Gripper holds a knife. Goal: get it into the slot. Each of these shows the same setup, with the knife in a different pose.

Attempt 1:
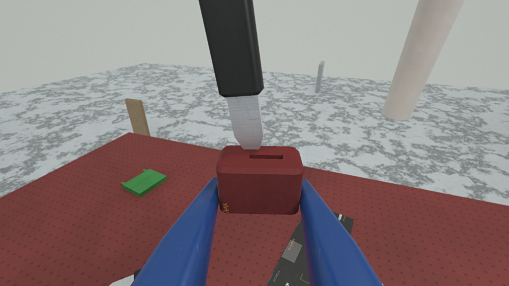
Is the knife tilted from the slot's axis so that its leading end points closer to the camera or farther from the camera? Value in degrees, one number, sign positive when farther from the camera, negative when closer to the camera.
-3
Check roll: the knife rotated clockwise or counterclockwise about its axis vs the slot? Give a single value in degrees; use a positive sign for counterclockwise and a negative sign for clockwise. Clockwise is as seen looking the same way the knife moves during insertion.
-14
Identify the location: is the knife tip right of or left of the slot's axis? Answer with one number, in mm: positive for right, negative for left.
-8.1
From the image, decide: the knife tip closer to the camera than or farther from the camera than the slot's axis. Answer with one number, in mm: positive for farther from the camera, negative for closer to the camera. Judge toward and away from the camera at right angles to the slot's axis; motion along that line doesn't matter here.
6.5
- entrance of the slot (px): (266, 156)
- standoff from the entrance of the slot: 0.9 mm

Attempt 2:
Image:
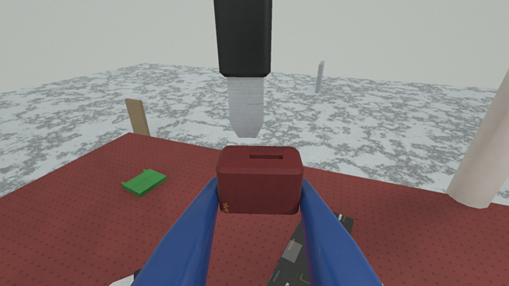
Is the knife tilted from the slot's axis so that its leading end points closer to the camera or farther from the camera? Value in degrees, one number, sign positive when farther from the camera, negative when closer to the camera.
0
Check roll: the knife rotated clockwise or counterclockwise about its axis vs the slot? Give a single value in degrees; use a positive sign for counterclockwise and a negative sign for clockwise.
-2
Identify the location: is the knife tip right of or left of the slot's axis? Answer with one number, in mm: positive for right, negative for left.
-10.1
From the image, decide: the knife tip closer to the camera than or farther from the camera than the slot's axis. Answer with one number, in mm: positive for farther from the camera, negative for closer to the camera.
0.5
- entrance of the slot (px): (266, 156)
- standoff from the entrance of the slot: 11.4 mm

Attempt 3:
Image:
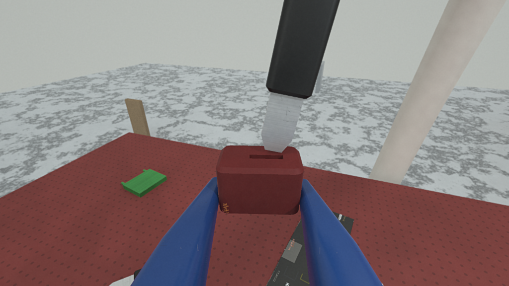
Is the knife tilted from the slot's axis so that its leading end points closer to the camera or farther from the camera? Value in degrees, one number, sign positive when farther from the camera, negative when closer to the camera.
-7
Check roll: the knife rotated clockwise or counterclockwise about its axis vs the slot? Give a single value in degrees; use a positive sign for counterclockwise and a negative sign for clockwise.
0
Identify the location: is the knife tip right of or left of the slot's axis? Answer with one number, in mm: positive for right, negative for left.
3.5
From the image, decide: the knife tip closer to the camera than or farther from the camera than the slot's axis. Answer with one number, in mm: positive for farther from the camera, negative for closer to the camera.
3.1
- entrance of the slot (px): (266, 156)
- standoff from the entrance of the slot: 2.2 mm

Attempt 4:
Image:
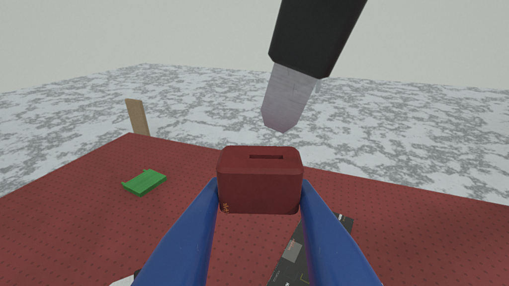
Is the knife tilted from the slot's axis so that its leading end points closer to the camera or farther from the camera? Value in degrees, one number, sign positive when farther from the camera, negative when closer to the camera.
17
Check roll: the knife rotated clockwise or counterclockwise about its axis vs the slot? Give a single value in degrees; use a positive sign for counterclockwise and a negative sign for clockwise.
-17
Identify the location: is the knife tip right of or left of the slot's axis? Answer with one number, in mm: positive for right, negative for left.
3.2
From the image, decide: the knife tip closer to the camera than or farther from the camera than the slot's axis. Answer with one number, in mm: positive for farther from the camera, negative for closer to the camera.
-9.4
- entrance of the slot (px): (266, 156)
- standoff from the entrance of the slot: 21.0 mm
